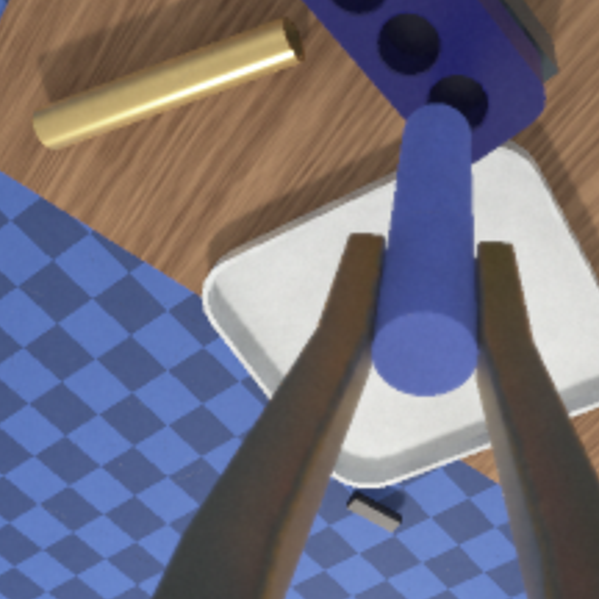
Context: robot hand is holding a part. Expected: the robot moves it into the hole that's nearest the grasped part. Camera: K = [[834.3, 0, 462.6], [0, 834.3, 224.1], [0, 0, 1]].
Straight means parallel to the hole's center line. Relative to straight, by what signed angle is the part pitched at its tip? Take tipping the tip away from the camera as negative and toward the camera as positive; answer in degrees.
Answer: +2°
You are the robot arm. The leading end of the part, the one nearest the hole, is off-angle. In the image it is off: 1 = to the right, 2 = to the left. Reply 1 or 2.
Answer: 2
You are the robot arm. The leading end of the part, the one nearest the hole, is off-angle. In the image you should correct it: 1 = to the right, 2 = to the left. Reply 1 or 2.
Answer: 1
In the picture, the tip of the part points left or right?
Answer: left
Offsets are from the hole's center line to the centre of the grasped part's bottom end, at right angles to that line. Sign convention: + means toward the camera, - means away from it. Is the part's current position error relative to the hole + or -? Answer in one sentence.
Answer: The error is +.
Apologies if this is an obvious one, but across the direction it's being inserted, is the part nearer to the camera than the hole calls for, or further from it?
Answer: nearer
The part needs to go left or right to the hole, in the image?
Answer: Right
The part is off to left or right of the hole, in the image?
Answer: Left
